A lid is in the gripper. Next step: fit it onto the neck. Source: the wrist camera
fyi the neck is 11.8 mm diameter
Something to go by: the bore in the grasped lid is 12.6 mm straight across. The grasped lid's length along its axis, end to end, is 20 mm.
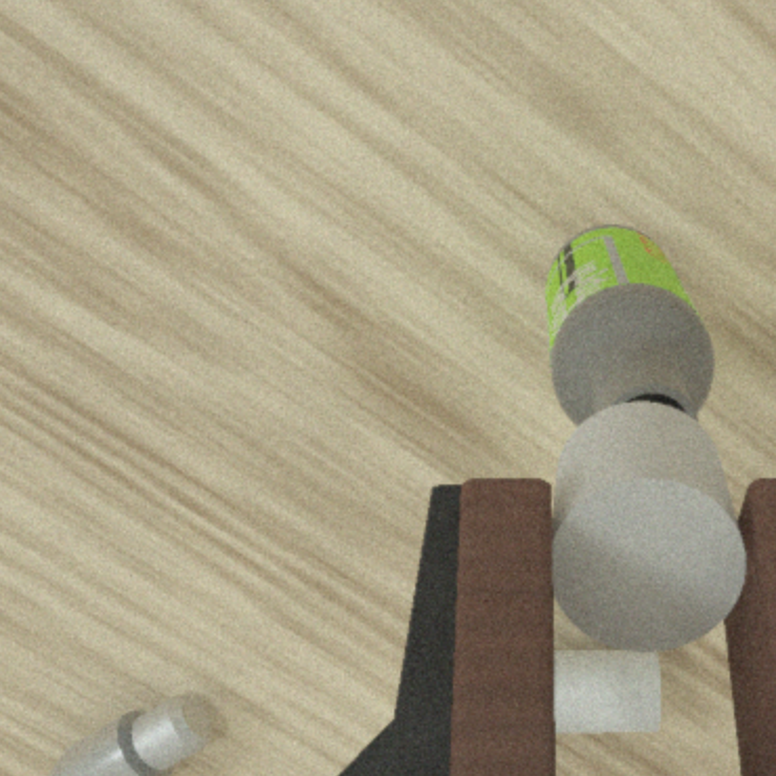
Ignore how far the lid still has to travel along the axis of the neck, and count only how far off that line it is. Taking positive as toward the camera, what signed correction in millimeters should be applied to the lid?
-2.8 mm
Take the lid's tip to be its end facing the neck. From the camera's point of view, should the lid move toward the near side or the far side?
Toward the far side.
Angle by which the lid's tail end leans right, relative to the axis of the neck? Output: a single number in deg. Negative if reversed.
-3
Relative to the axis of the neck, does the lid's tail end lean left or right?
Left
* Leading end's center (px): [638, 479]
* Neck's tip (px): [650, 430]
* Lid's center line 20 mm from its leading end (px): [646, 567]
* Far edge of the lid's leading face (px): [657, 550]
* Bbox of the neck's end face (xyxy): [603, 384, 698, 474]
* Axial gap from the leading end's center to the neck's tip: 19.5 mm
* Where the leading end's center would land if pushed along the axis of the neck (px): [623, 416]
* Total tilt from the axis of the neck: 3°
